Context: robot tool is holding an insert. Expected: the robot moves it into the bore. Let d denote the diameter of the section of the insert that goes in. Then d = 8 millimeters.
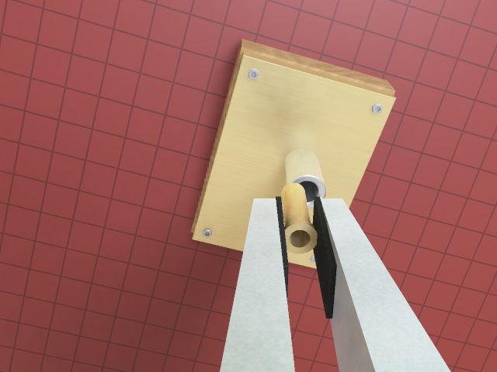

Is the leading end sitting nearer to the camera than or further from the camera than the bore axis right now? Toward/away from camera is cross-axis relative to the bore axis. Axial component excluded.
nearer
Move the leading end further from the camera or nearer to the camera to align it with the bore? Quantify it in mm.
further, 4 mm
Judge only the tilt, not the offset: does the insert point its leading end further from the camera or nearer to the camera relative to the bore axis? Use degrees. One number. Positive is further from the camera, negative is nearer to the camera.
0
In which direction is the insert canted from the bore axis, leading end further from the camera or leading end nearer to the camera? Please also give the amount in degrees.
0°
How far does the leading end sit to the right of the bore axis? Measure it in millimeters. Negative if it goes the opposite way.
-5
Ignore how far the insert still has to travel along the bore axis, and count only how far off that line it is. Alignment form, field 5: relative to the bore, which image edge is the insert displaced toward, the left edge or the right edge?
Left edge
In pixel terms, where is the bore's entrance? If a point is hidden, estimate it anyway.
(306, 192)
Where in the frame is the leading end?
(293, 193)
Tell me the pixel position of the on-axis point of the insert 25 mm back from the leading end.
(298, 232)
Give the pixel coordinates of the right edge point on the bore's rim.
(318, 190)
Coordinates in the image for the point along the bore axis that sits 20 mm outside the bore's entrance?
(312, 222)
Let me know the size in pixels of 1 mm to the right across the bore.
2.8
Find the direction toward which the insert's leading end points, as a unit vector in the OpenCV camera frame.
[0.01, -0.46, 0.89]
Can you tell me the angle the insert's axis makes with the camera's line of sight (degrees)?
29°
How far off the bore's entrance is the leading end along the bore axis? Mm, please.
7 mm
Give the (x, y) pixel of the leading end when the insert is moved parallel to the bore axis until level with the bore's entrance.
(291, 183)
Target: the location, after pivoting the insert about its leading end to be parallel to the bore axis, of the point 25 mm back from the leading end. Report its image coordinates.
(299, 232)
